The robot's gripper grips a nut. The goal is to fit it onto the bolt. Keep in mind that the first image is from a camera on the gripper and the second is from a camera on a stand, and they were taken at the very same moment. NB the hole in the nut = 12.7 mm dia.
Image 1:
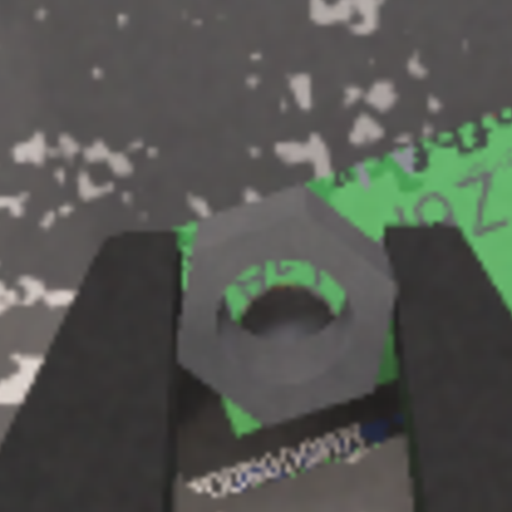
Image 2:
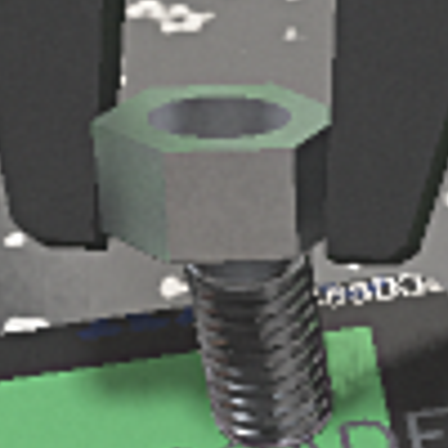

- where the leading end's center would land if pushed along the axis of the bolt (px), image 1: [283, 286]
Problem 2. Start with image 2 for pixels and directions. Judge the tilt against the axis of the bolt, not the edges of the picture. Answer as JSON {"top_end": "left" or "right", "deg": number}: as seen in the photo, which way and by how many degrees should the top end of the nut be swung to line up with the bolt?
{"top_end": "left", "deg": 7}
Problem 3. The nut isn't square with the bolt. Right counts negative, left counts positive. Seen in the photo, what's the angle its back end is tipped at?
-7°
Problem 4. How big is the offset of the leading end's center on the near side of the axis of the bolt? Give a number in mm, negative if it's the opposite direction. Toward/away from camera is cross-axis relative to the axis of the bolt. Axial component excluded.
5.3
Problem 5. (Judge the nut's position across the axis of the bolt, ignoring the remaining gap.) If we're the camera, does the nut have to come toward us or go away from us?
away from us
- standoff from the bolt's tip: 6.3 mm
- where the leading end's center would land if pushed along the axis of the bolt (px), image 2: [235, 282]
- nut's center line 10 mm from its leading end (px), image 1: [284, 323]
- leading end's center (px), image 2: [225, 228]
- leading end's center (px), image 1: [283, 285]
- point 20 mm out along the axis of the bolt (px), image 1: [289, 342]
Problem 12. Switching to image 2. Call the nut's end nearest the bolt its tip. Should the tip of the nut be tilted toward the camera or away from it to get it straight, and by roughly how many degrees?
Away from the camera, 21°
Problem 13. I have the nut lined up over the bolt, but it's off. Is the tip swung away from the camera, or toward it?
Toward the camera.
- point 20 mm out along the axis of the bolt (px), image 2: [212, 65]
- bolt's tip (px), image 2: [244, 242]
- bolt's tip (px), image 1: [288, 336]
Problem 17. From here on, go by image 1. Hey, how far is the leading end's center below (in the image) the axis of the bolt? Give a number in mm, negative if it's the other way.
-5.4
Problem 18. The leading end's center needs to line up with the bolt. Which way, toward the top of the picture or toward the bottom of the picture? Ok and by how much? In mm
down, 5.4 mm
